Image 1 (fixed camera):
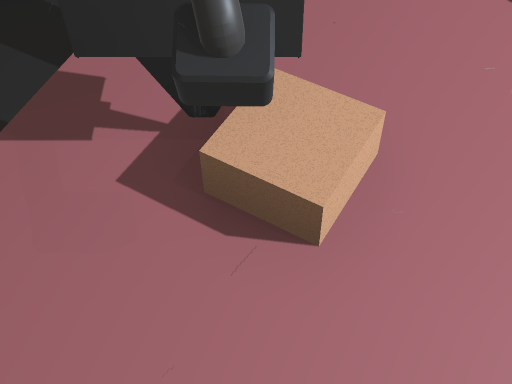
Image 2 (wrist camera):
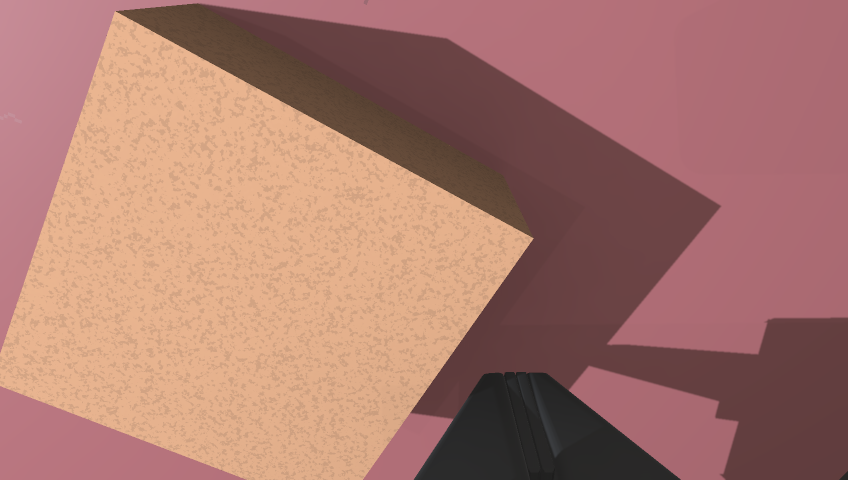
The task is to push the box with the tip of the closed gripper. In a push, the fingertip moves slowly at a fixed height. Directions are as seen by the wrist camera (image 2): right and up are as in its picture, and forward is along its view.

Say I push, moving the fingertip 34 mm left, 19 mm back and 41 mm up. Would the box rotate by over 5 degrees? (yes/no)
yes

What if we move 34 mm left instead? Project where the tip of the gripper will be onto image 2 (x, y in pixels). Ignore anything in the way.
(355, 379)

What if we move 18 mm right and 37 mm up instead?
(600, 204)

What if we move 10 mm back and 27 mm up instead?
(522, 251)
